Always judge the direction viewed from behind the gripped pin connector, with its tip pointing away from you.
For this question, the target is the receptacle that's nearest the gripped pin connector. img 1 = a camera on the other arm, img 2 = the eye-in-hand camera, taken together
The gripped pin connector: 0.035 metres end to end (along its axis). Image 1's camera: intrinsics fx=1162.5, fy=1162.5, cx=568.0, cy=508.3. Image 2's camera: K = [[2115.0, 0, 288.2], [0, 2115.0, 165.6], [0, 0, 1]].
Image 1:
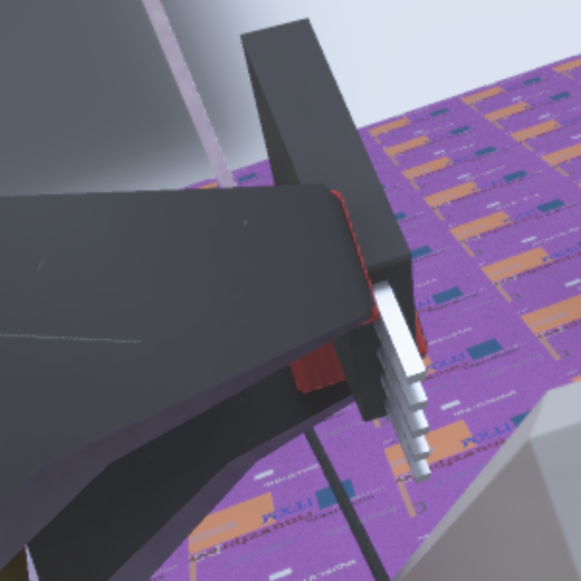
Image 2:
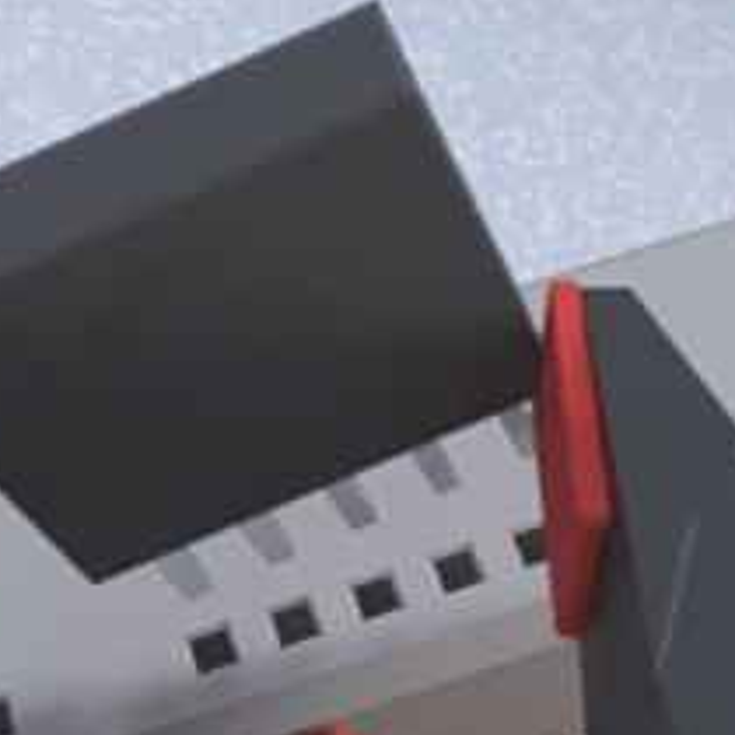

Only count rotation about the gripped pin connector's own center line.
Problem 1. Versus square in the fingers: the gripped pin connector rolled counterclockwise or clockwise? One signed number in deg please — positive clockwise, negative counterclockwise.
-15
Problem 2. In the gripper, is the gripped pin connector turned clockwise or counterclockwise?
Counterclockwise
